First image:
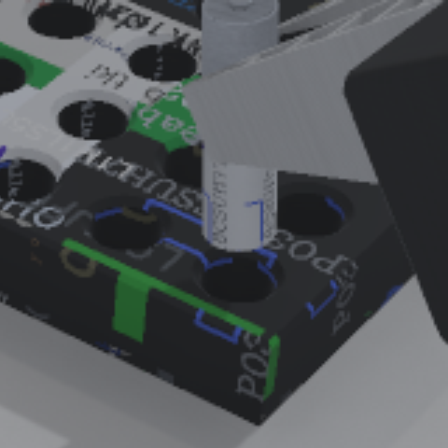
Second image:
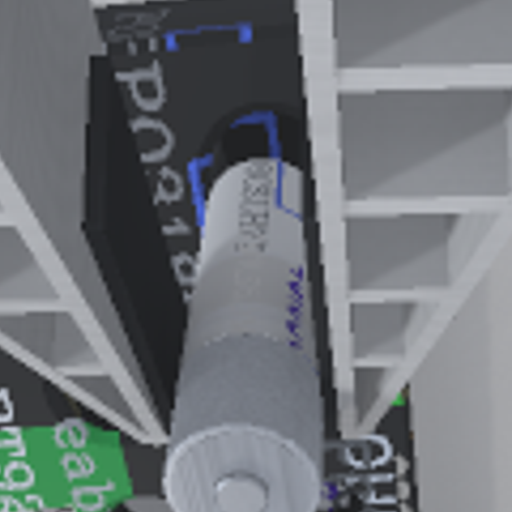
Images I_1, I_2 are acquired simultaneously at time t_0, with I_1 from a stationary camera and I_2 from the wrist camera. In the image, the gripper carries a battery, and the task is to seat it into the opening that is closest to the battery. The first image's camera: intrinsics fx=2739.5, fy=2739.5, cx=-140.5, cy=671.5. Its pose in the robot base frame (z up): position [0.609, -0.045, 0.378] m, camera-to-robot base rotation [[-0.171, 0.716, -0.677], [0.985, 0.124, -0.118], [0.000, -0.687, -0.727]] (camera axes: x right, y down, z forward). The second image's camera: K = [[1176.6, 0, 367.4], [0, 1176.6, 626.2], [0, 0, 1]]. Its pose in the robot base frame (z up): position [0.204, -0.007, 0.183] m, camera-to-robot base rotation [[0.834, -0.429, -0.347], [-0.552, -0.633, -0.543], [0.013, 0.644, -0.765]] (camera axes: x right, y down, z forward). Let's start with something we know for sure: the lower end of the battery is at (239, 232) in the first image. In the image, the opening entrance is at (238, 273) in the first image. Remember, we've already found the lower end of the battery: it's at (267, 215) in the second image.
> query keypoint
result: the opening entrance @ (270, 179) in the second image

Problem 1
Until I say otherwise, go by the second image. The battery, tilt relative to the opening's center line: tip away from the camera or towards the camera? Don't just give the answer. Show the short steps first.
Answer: Tip at (267, 215)
50 mm back along its center line: (242, 490)
If it were straight, that would be at (236, 432)
The difference has a component of 58.6 px away from the camera
At about 9.58 px/mm, that's 58.6 / 9.58 = 6.1 mm
Its rear end leans asin(6.1 / 50) = 7° that way, so its tip points towards the camera
Answer: Towards
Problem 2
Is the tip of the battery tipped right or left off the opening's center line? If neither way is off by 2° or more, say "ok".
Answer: ok
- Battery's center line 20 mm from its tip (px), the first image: (239, 144)
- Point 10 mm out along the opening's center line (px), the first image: (243, 233)
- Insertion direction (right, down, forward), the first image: [0.00, 0.69, 0.73]
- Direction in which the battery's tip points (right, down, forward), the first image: [0.09, 0.74, 0.66]
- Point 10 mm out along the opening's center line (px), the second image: (266, 209)
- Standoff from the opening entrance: 9.7 mm
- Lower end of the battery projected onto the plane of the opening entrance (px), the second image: (271, 186)
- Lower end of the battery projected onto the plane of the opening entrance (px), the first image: (234, 271)
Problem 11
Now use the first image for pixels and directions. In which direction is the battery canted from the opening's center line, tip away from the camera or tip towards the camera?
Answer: Towards
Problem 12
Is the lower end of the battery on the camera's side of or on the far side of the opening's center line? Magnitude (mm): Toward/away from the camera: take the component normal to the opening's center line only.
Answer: 0.5 mm to the far side
